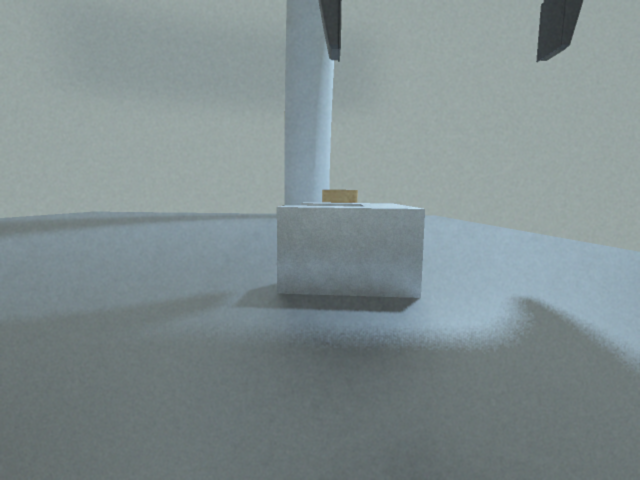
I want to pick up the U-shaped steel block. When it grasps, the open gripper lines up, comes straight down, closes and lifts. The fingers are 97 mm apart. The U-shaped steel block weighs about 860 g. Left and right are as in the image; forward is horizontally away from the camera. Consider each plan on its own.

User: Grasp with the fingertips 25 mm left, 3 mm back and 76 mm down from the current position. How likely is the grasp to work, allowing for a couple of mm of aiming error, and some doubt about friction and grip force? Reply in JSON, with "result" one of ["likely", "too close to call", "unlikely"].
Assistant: {"result": "likely"}

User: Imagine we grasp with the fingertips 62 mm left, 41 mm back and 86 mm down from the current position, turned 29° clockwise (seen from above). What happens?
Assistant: It slips out as the fingers close.

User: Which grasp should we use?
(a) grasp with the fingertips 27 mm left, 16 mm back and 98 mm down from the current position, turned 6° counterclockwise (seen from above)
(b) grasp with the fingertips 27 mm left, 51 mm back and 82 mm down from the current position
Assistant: (a)

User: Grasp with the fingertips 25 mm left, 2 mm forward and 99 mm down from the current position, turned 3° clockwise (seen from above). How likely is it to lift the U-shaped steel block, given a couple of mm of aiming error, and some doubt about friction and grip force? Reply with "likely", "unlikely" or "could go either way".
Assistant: likely

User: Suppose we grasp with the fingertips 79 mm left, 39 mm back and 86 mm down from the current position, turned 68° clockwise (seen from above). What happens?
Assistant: It slips out as the fingers close.

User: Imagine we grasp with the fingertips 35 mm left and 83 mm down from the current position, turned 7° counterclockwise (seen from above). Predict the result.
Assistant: It's held firmly, and lifts cleanly.

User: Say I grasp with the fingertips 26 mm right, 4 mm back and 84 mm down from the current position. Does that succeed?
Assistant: No.

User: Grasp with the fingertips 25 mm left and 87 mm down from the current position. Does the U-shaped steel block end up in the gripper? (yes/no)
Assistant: yes

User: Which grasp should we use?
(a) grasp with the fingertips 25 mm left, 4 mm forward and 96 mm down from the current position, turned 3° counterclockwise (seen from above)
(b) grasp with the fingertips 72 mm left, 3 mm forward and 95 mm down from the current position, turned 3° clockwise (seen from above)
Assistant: (a)
